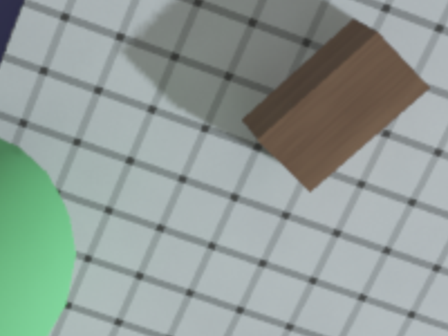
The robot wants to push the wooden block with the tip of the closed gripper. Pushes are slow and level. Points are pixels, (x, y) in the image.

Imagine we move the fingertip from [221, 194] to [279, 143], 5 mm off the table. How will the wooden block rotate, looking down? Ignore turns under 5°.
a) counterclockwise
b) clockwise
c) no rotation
c
